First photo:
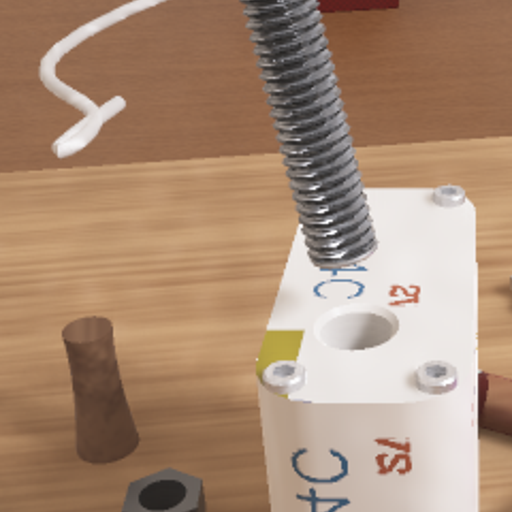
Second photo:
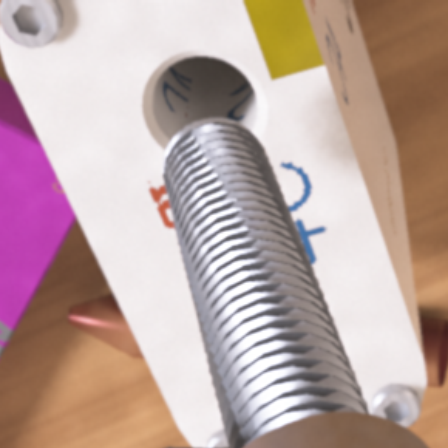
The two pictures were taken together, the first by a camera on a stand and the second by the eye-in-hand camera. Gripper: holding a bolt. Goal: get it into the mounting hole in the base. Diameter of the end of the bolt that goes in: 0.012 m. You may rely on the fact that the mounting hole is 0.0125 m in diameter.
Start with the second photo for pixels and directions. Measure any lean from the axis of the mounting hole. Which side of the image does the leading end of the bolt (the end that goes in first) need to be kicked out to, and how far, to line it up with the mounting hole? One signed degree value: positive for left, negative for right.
-11°
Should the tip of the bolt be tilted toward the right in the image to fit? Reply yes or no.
yes
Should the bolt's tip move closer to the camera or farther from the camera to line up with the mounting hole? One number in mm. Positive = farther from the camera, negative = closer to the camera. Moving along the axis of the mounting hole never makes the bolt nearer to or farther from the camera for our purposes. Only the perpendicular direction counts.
-0.6
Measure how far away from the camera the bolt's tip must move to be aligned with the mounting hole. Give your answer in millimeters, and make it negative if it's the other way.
-0.6
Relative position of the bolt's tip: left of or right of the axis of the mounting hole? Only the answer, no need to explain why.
Right
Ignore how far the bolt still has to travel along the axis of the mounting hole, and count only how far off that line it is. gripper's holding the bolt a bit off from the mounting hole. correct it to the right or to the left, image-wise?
to the left
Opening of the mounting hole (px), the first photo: [356, 326]
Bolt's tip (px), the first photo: [344, 253]
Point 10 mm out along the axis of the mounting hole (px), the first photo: [353, 275]
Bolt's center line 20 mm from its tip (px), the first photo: [315, 142]
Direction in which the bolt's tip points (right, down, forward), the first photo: [0.20, 0.91, 0.37]
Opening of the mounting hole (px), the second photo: [204, 109]
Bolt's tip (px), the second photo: [214, 165]
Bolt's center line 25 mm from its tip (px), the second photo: [249, 275]
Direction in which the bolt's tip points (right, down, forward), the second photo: [-0.28, -0.57, 0.78]
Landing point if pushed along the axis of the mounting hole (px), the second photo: [220, 117]
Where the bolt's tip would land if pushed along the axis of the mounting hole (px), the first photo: [349, 321]
